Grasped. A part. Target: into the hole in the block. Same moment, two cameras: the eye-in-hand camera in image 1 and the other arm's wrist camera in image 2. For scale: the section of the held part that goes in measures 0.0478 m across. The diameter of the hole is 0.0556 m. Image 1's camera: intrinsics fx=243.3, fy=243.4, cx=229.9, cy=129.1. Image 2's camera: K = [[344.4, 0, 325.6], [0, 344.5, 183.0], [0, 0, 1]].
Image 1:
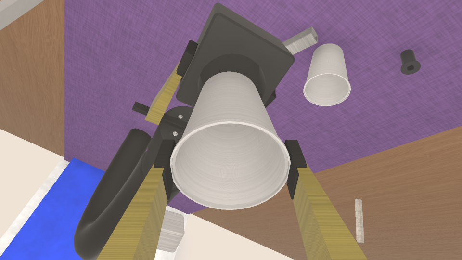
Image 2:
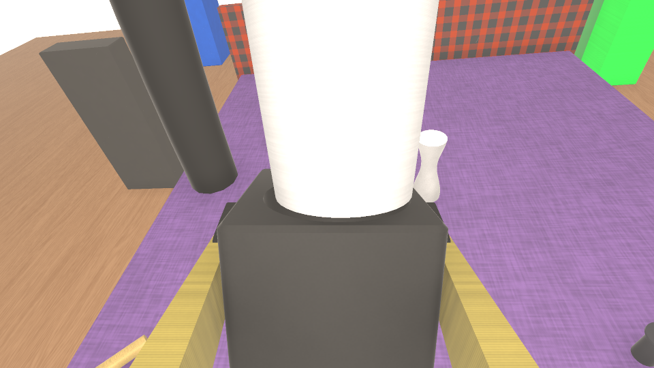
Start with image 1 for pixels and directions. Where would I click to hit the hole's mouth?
(231, 87)

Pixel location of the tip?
(229, 99)

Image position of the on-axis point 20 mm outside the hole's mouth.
(233, 98)

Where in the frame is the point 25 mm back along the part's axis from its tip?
(229, 115)

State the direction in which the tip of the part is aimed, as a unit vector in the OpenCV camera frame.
[-0.01, -0.57, 0.82]

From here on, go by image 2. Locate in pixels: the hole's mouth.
(336, 194)

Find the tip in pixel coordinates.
(343, 191)

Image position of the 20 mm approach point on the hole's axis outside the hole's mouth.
(337, 142)

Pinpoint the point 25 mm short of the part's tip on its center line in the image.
(341, 120)

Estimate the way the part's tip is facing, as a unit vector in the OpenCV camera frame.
[0.03, 0.95, 0.30]

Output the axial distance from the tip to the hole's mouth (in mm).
3.9

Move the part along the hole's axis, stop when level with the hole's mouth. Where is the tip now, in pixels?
(342, 201)

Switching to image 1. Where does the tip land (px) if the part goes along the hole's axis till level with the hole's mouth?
(229, 97)

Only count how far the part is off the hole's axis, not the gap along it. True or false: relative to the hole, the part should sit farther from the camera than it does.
False

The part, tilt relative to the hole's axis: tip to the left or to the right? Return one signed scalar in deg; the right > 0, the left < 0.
2.4

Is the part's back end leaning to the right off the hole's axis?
no

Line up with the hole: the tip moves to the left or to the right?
right

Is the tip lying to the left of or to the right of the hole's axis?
left
